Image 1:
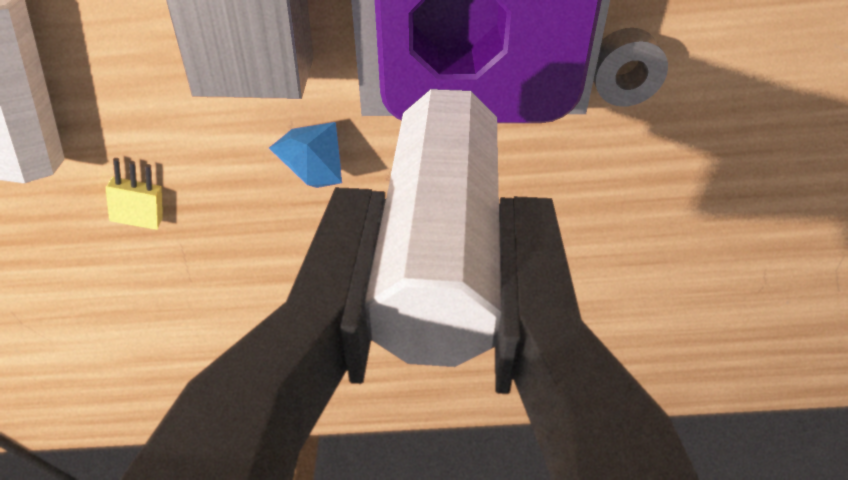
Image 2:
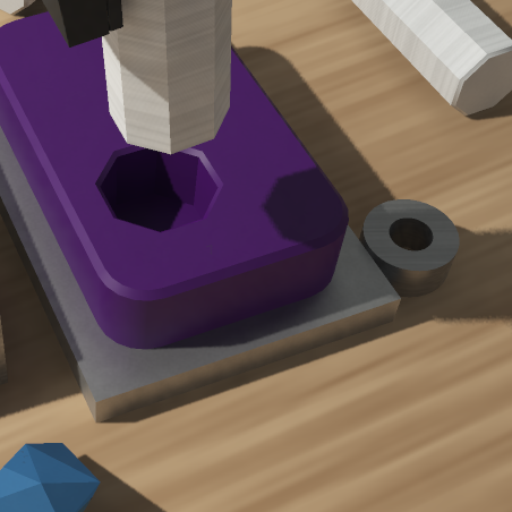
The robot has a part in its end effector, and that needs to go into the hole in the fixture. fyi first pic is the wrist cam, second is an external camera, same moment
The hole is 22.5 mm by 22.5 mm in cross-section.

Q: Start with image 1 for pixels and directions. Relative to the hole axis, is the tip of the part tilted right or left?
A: right
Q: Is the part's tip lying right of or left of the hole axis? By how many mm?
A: 4.3 mm left
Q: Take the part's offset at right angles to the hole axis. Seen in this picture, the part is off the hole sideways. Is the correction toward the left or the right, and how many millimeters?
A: Toward the right, 4.3 mm
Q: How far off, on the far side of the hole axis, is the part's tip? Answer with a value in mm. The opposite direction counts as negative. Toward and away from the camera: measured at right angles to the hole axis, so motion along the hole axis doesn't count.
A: 8.4
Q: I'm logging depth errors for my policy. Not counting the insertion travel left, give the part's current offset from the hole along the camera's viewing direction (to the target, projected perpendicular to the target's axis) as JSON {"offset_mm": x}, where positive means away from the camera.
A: {"offset_mm": 8.4}
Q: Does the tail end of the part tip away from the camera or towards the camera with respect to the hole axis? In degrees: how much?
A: 0.8 degrees towards
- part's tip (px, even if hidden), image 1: (449,129)
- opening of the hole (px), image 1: (459,33)
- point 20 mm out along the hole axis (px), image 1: (464,72)
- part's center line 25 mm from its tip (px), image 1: (443,202)
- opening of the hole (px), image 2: (159,183)
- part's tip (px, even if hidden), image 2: (169,112)
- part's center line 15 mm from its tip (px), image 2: (166,50)
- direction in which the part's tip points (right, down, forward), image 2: [0.12, 0.59, 0.80]
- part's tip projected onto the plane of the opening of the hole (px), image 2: (161,218)
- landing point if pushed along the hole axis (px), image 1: (444,67)
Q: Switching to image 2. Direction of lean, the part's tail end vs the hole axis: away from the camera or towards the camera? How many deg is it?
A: 2.2 degrees towards
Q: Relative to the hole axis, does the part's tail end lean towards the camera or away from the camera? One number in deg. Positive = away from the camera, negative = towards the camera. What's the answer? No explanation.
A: -2.2
